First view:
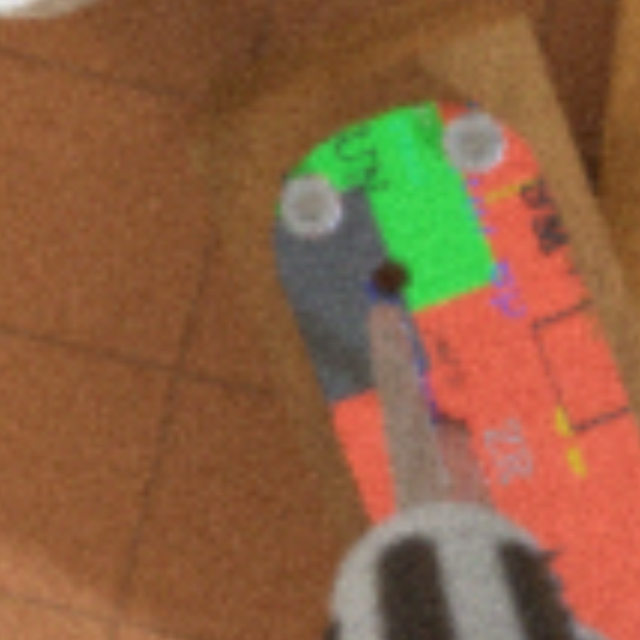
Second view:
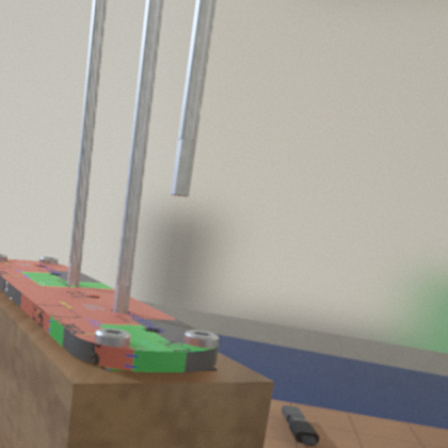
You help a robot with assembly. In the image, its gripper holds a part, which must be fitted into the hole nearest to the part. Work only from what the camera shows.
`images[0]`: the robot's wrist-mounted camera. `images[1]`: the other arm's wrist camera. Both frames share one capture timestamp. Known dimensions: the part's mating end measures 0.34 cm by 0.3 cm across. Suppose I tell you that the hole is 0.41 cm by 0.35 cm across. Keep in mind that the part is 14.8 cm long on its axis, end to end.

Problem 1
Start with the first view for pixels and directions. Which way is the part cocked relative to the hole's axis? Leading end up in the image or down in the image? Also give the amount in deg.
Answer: 0°
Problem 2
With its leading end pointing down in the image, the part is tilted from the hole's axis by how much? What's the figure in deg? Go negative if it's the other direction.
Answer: 0
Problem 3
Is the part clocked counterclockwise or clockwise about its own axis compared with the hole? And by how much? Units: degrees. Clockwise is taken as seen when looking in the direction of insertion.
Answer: Hard to tell from this view: somewhere between 16° clockwise and 26° counterclockwise. A closer look or another angle would help.
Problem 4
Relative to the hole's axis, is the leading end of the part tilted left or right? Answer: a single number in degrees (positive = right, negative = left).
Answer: 1
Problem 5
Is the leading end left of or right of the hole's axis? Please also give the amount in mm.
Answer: 1.7 mm left
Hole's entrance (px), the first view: (390, 277)
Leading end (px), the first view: (385, 320)
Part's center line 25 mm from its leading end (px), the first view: (397, 375)
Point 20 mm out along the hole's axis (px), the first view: (401, 310)
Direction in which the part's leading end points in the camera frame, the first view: [0.05, 0.07, 1.00]
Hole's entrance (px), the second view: (153, 330)
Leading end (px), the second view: (179, 196)
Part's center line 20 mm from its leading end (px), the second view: (195, 82)
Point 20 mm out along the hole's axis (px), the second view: (166, 225)
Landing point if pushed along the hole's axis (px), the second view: (162, 331)
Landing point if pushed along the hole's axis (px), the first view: (373, 277)
